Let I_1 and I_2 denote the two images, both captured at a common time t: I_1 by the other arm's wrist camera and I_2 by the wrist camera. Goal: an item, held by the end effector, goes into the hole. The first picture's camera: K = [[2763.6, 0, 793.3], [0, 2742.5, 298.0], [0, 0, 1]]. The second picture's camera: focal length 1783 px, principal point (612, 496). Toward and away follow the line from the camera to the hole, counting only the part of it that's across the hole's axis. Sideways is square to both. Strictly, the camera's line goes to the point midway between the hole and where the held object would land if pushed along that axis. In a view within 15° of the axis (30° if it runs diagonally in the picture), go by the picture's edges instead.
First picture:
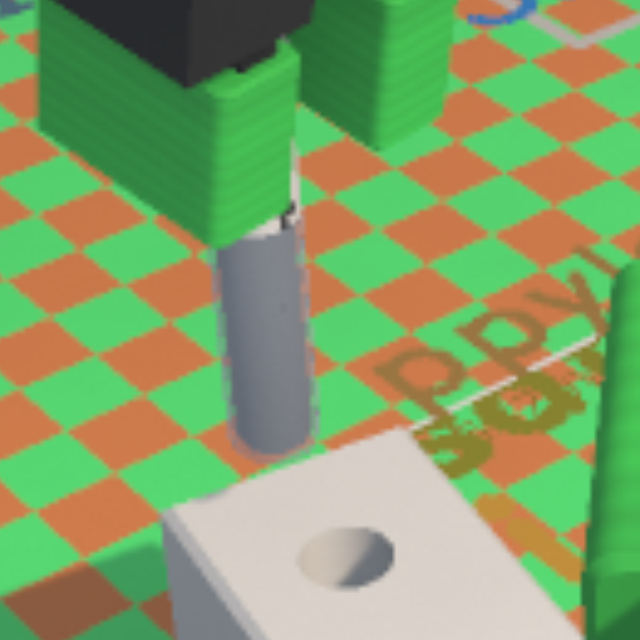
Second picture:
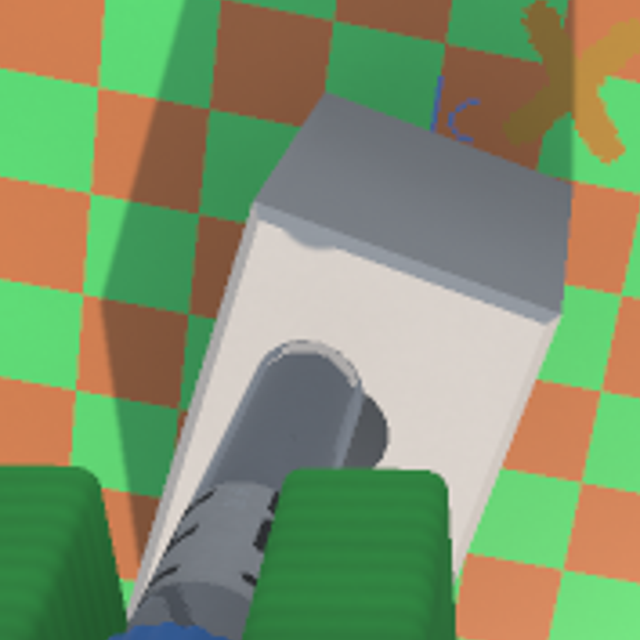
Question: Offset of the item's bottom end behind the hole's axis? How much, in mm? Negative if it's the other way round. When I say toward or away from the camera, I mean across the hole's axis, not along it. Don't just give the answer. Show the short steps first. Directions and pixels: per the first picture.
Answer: The first picture: leading end at (275, 439), hole at (346, 557)
The second picture: leading end at (309, 387), hole at (334, 432)
Let g be the gap along the axis, d the offset away from the first picture's camera, and s the offset to the right in the first picture
s ≈ -6.0 mm
In the first picture it looks 12.7 mm out along the axis: 0.76 g + 0.65 d + 0.01 s = 12.7
In the second picture it looks -2.8 mm out along the axis: 0.43 g - 0.84 d + 0.33 s = -2.8
Solving: g = 11.1 mm, d = 6.7 mm
Answer: +6.7
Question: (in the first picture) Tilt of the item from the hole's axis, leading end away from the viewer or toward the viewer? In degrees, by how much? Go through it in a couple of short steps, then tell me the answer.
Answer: Leading end at (275, 439)
20 mm back along its center line: (259, 279)
If it were straight, that would be at (259, 279)
The difference has a component of 0.0 px away from the viewer
At about 5.82 px/mm, that's 0.0 / 5.82 = 0.0 mm
Its back end leans asin(0.0 / 20) = 0° that way
Answer: 0°
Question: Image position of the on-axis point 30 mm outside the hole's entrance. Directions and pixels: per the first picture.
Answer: (327, 322)
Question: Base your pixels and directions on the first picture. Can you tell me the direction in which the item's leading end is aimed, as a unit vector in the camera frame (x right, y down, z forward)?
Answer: [-0.03, 0.81, 0.58]
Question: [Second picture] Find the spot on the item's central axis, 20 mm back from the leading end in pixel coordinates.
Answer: (266, 491)
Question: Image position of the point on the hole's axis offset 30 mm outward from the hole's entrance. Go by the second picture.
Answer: (276, 592)
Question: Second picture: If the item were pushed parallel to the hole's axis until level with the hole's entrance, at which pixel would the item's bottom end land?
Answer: (329, 339)
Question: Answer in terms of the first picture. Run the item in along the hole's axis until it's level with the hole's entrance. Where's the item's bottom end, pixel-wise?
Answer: (283, 522)
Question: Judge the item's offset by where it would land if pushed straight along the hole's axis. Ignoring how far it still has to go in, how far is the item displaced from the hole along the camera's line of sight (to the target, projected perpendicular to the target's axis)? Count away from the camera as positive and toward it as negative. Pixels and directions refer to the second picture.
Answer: -8.3 mm
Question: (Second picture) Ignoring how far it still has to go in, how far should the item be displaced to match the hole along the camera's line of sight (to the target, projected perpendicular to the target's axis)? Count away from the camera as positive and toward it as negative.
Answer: +8.3 mm
